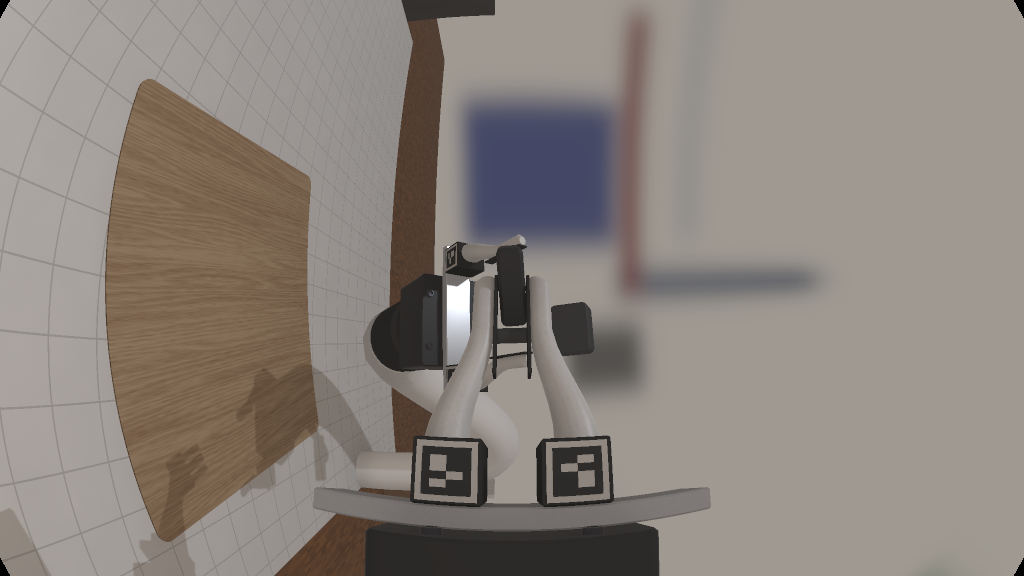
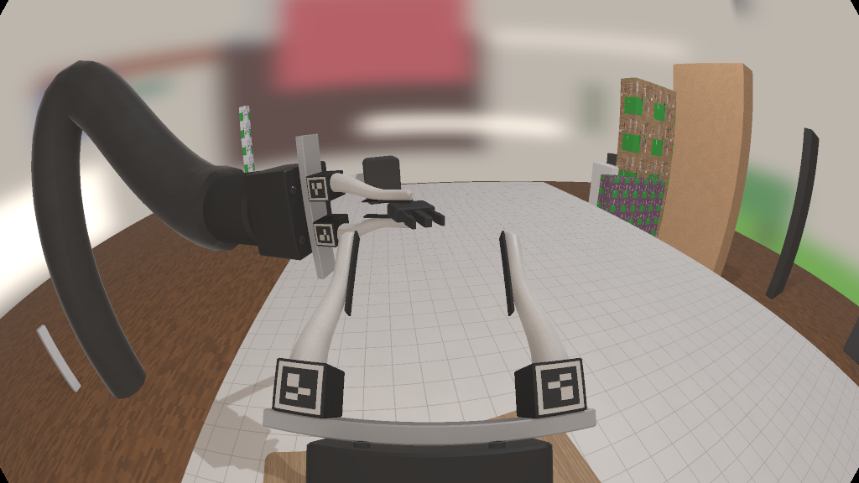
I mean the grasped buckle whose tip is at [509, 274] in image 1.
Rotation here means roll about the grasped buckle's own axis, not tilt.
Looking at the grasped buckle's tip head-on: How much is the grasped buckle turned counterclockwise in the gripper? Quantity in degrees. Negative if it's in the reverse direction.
-4
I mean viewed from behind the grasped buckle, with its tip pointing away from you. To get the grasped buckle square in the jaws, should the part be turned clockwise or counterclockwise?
clockwise
